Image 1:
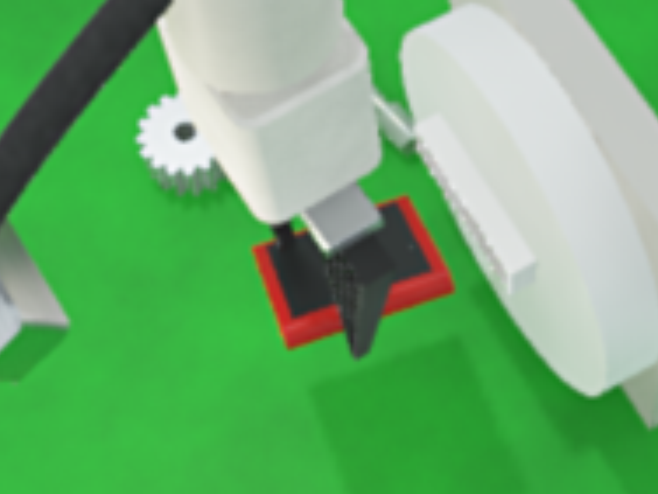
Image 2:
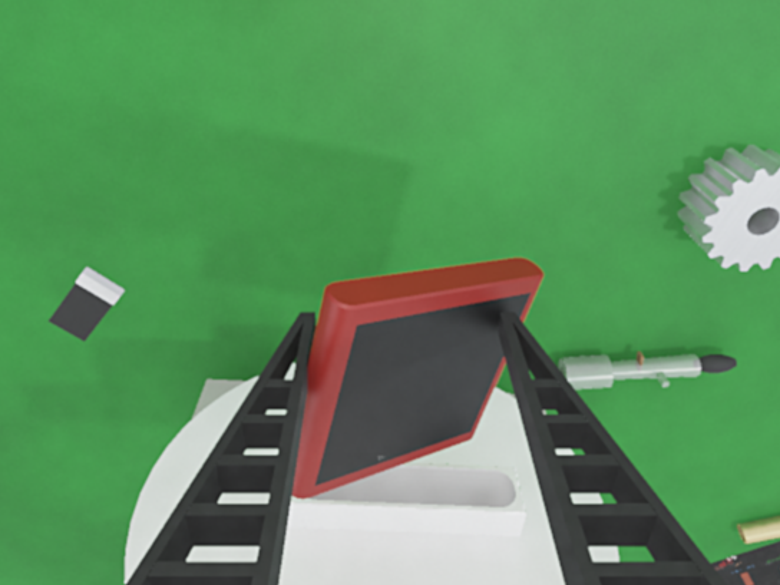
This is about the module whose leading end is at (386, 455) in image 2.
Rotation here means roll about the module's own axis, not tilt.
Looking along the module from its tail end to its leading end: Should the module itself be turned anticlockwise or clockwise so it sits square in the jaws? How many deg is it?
Clockwise, 32 deg
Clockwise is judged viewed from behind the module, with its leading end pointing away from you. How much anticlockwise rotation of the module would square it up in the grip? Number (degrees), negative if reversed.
-32
